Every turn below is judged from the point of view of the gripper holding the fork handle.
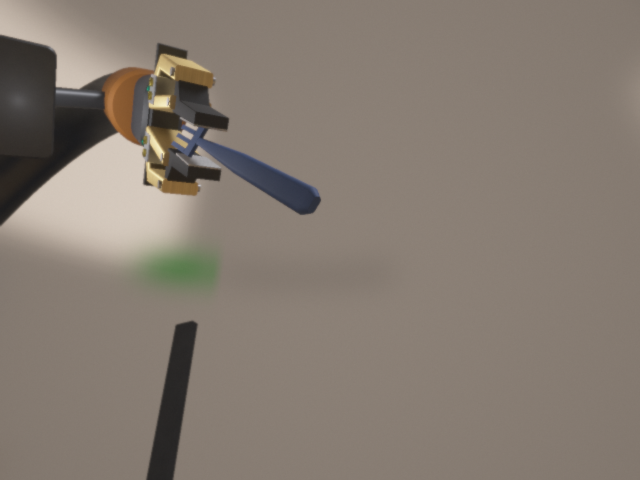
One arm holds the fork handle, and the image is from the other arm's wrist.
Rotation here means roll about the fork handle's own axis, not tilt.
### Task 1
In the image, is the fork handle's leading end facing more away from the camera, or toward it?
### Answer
Toward
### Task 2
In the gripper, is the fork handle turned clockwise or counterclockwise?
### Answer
Counterclockwise
